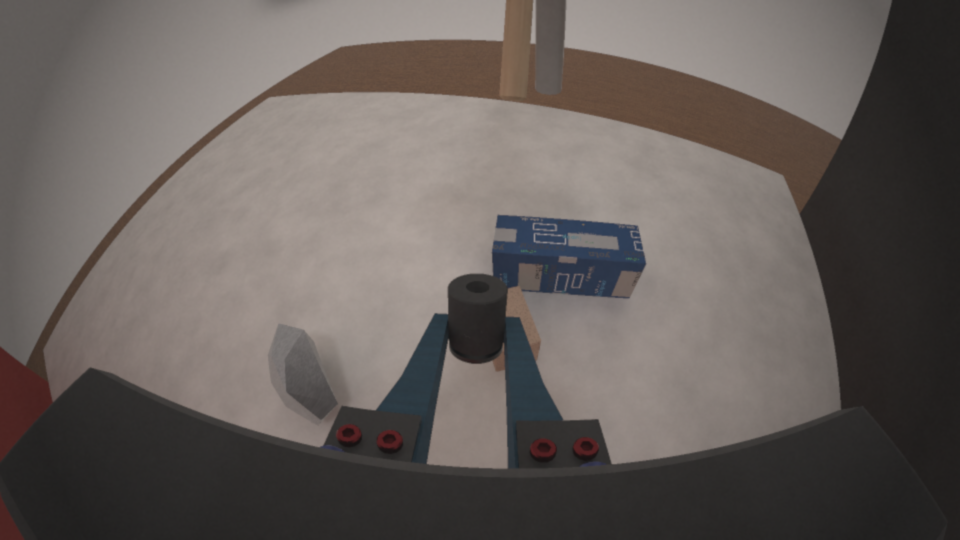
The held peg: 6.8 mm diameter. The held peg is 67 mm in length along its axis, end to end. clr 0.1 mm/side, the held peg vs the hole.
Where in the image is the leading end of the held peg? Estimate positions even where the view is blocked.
(512, 100)
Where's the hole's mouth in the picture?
(477, 286)
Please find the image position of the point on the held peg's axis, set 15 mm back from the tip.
(516, 43)
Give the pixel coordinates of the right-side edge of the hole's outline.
(489, 287)
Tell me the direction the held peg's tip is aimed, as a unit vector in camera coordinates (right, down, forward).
[-0.06, 0.89, 0.45]
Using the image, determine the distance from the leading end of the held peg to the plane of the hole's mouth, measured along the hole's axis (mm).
52.5
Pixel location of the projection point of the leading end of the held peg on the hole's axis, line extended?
(484, 98)
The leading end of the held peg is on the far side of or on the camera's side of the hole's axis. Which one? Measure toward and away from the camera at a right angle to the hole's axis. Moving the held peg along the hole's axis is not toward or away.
far side
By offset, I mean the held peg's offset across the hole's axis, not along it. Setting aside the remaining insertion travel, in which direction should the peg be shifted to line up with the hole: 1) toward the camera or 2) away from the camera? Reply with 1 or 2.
1
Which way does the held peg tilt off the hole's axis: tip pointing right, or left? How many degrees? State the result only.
2° left
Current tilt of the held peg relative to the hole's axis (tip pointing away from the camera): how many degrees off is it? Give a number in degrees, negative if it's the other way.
-1
